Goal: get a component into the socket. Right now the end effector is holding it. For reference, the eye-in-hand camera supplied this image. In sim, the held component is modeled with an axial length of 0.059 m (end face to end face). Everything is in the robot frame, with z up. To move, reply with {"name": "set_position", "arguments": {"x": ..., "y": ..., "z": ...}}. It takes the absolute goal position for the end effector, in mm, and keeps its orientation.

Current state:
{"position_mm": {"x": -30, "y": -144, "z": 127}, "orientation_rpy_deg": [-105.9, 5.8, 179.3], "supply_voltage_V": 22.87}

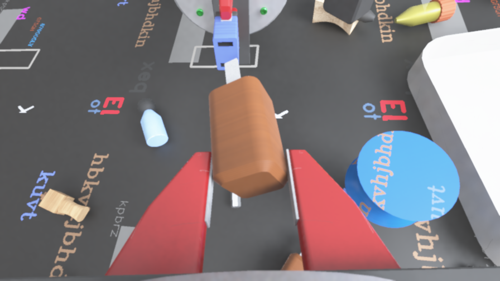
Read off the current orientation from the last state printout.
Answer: [-105.9, 5.8, 179.3]

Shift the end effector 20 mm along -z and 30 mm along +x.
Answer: {"name": "set_position", "arguments": {"x": 0, "y": -144, "z": 107}}
